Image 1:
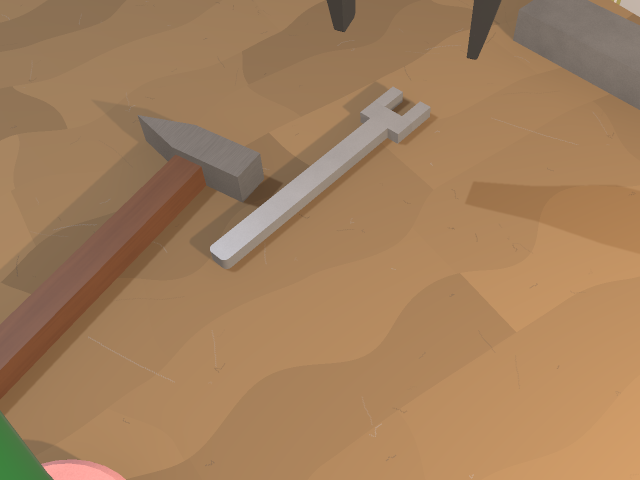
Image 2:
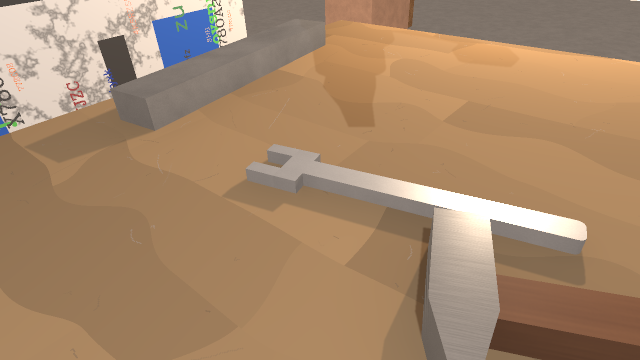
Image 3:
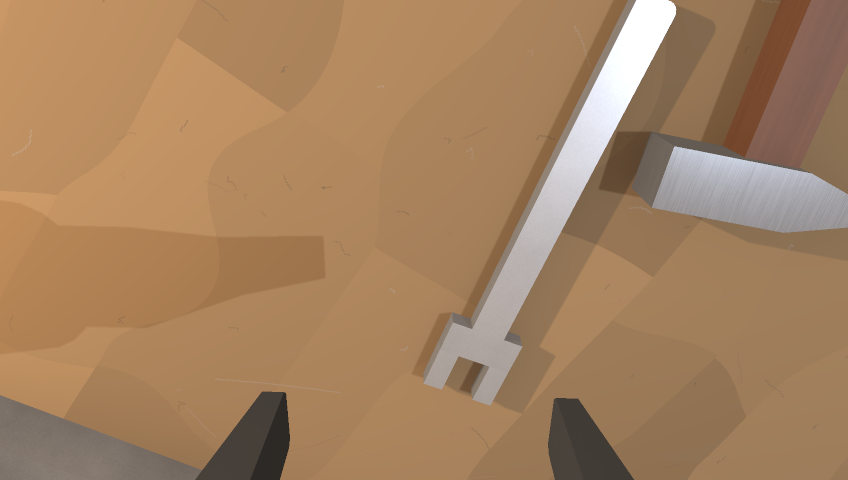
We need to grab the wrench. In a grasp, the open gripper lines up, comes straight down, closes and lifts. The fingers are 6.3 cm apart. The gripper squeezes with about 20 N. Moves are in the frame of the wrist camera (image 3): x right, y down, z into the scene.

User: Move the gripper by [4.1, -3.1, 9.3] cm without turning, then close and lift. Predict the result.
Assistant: The fingers miss it, and close on air.

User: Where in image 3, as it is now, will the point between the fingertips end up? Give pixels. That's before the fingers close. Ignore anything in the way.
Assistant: [522, 270]

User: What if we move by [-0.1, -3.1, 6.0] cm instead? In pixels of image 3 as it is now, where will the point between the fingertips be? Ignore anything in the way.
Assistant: [417, 275]

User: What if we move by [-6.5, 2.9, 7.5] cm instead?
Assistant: [245, 436]

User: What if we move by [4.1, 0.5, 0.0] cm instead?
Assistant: [589, 439]

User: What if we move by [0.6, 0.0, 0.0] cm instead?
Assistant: [443, 417]

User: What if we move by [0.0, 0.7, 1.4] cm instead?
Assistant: [419, 430]

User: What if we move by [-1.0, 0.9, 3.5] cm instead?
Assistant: [385, 413]
